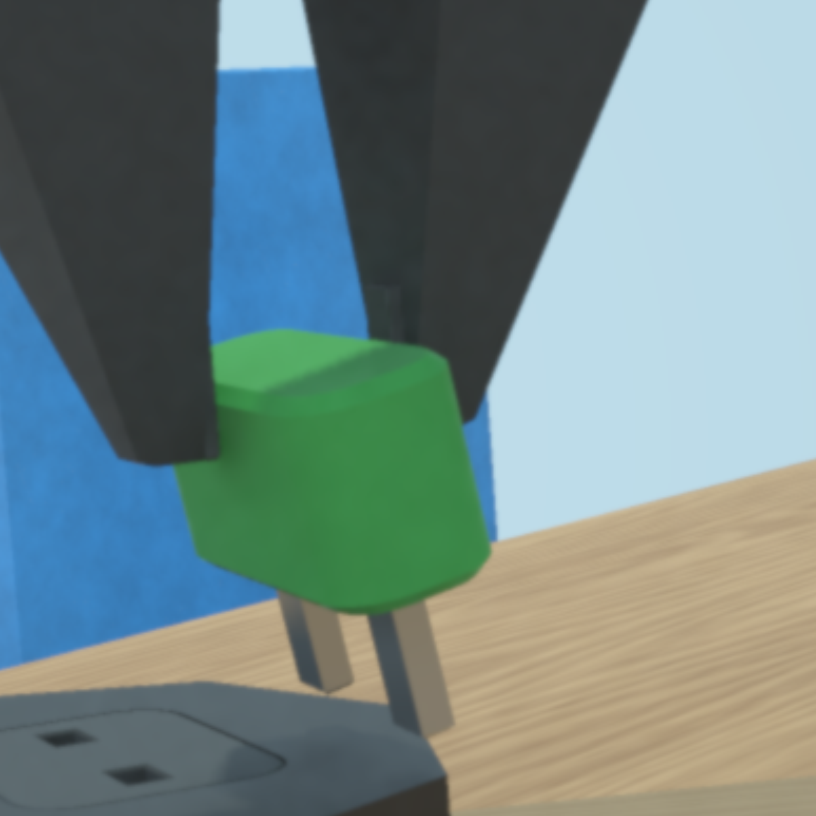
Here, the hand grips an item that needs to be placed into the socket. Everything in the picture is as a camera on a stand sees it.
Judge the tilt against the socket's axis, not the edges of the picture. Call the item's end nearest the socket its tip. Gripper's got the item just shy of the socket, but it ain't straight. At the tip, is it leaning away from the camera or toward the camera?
Away
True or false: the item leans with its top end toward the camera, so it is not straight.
True
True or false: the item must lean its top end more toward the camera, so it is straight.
False
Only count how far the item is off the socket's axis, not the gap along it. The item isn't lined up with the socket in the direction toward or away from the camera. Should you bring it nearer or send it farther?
Farther
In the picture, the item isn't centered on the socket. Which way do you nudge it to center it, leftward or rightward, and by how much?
Leftward, 31 mm
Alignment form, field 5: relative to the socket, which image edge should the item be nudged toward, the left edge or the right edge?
Left edge
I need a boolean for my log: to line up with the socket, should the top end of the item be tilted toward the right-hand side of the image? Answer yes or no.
yes
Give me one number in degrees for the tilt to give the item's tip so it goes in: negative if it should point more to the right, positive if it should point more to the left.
+10°
